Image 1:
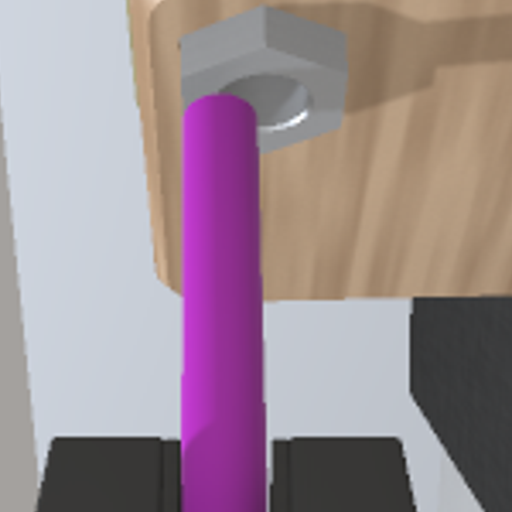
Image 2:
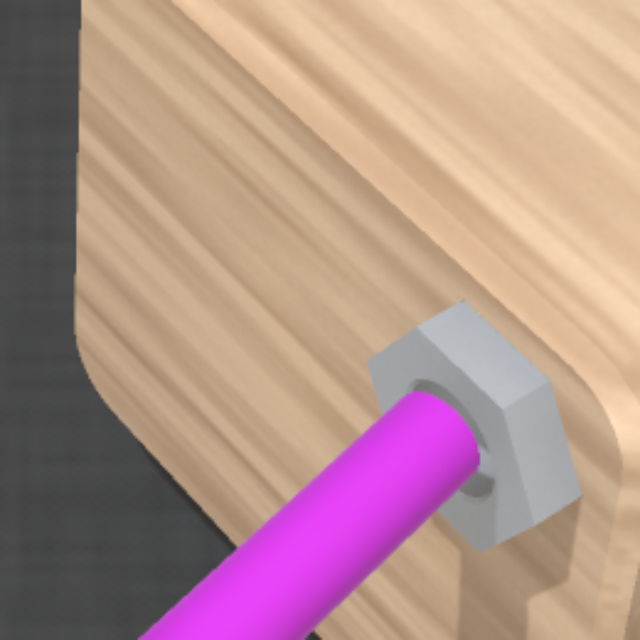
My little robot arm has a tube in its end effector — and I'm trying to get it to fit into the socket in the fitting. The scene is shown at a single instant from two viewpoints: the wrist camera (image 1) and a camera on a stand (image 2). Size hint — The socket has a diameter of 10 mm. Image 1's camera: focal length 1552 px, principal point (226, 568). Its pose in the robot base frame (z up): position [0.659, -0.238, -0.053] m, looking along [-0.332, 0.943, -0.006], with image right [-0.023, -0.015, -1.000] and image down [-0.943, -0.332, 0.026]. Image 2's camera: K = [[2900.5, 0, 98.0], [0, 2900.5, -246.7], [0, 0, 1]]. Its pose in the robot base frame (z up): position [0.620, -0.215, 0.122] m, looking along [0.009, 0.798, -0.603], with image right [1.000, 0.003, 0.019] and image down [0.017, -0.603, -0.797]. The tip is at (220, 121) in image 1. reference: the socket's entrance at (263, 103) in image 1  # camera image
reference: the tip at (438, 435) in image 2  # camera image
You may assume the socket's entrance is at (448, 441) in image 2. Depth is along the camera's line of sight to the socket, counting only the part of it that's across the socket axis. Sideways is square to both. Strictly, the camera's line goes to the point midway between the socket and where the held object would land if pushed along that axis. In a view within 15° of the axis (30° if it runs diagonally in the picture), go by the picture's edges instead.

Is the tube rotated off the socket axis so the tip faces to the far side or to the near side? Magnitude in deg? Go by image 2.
far side, 7 degrees
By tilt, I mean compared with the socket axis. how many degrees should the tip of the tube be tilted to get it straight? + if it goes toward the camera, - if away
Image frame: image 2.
+7°
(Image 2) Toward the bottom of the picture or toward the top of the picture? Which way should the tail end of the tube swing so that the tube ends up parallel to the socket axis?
up
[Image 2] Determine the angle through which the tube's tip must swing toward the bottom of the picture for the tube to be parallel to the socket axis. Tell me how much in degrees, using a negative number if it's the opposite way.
10
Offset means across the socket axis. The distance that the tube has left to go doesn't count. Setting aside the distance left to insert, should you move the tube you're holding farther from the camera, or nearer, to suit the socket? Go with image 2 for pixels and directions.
Farther
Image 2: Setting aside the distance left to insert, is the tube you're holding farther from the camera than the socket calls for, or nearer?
Nearer
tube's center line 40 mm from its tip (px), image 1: (223, 440)
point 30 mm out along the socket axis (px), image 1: (273, 361)
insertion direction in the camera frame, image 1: [-0.03, -0.96, 0.29]
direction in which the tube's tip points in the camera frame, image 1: [-0.01, -0.88, 0.48]
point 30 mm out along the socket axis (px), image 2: (143, 625)
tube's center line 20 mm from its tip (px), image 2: (273, 590)
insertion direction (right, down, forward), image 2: [0.81, -0.34, 0.48]
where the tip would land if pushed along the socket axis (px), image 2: (469, 416)
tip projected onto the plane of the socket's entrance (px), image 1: (219, 94)
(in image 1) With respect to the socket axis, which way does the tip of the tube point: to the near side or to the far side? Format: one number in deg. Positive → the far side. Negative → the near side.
12
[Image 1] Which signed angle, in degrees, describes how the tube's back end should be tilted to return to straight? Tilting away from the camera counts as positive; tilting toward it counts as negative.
+12°
